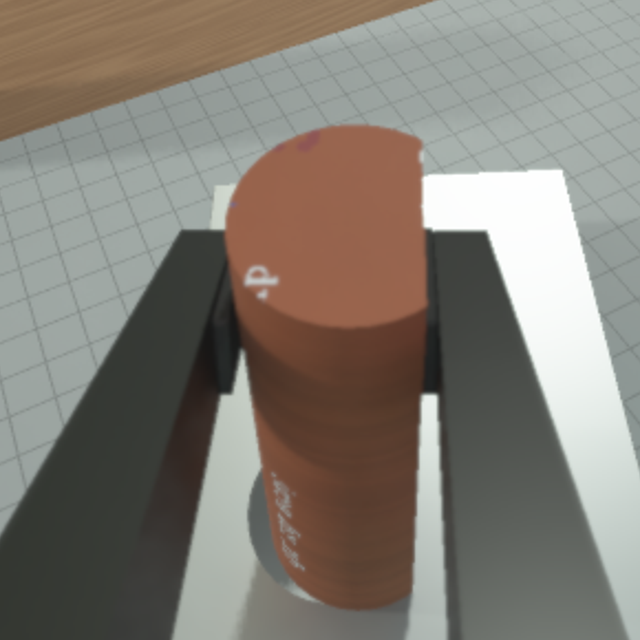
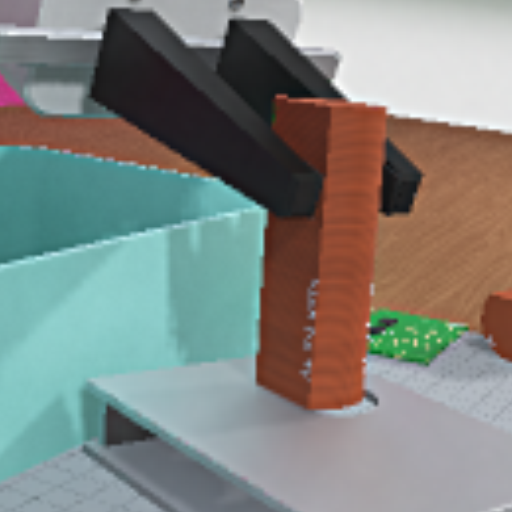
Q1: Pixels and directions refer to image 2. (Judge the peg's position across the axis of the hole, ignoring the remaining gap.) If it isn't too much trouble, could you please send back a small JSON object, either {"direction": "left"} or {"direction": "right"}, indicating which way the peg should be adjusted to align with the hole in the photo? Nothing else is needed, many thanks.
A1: {"direction": "right"}
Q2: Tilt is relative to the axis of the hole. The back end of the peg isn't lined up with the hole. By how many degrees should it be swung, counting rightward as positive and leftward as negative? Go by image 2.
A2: +2°
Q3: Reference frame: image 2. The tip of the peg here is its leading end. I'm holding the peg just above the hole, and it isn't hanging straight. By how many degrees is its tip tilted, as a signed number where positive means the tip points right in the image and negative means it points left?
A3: 2°
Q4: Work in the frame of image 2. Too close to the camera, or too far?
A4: Too close.
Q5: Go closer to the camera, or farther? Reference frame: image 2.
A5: Farther.
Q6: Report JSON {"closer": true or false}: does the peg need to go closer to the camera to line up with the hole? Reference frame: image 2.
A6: {"closer": false}
